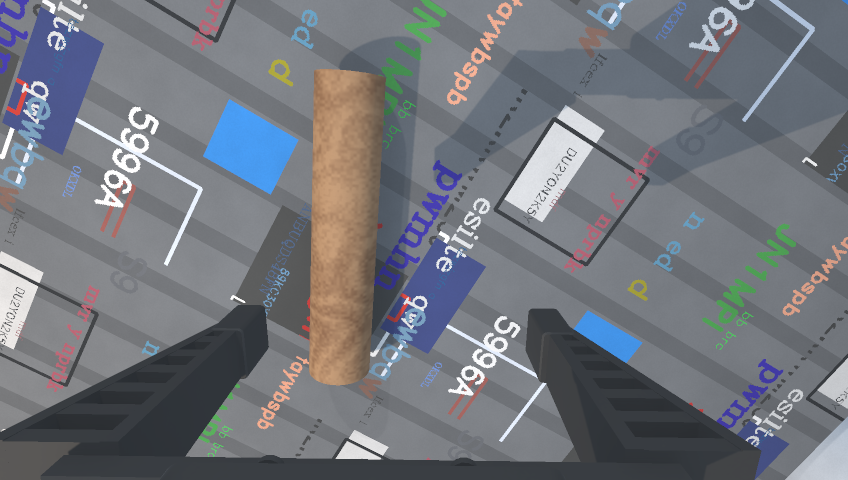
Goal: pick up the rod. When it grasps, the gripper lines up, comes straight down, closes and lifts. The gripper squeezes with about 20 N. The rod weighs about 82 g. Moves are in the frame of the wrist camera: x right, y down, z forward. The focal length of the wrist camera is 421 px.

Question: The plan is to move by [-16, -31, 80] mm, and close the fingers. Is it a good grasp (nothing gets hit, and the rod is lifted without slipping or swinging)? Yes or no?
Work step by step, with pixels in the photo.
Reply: Open fingertips: [291, 240] and [460, 242]
Their height above the table: 8 mm
Way in: clear.
The fingers overlap it by 25 mm from their tips.
Width at the pads: 32 mm
Once gripped, the pads press on it head-on.
Weight: about 82 g
Center of mass: [344, 234], 6 mm horizontally from the middle of where it's gripped
The pads can hold that.
Answer: Yes
